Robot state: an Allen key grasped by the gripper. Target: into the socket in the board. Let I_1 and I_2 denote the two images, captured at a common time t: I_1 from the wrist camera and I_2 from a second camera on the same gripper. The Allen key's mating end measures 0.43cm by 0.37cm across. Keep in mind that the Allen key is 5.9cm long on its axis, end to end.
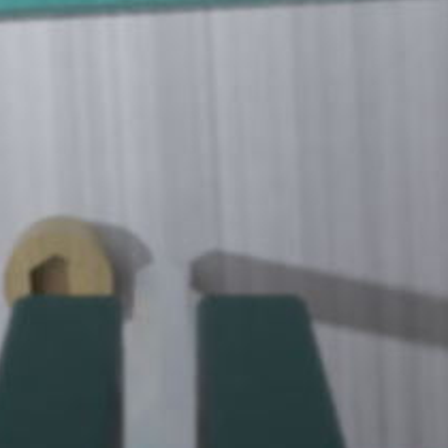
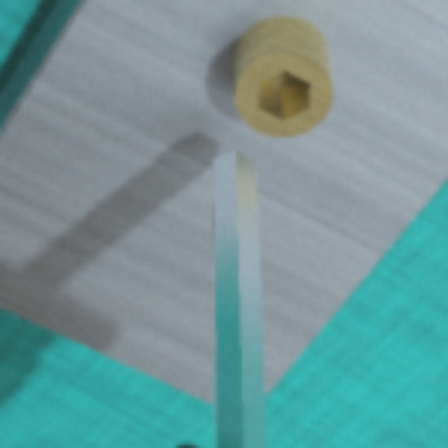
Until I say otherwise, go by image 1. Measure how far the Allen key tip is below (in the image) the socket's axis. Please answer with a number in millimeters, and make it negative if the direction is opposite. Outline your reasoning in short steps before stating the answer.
Tip at (159, 285), socket at (57, 284)
Gap along the axis ≈ 1.2 mm
Pushed straight in, it lands at (159, 281)
Its miss has a component of 3.6 px toward the top of the picture
Scale that way ≈ 12.6 px/mm
Offset = 3.6 / 12.6 = 0.3 mm
Answer: -0.3

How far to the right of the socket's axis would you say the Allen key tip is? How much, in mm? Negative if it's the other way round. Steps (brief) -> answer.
Tip at (159, 285), socket at (57, 284)
Gap along the axis ≈ 1.2 mm
Pushed straight in, it lands at (159, 281)
Its miss has a component of 102.4 px to the right
Scale that way ≈ 12.88 px/mm
Offset = 102.4 / 12.88 = 8.0 mm
Answer: 8.0

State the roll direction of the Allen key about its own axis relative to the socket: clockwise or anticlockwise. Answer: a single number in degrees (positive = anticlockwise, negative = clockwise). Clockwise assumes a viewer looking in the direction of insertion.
-3

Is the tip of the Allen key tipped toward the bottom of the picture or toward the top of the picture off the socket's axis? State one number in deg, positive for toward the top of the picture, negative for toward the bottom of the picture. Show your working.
Tip at (159, 285)
30 mm back along its center line: (159, 399)
If it were straight, that would be at (159, 399)
The difference has a component of 0.0 px toward the top of the picture
At about 15.56 px/mm, that's 0.0 / 15.56 = 0.0 mm
Its tail end leans asin(0.0 / 30) = 0° that way
Answer: 0
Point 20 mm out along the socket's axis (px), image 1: (42, 354)
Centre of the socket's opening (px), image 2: (284, 96)
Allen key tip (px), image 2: (233, 169)
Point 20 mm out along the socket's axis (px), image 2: (292, 233)
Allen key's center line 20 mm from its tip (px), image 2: (237, 310)
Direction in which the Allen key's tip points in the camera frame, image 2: [0.01, -0.69, 0.73]
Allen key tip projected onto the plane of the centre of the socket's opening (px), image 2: (233, 161)
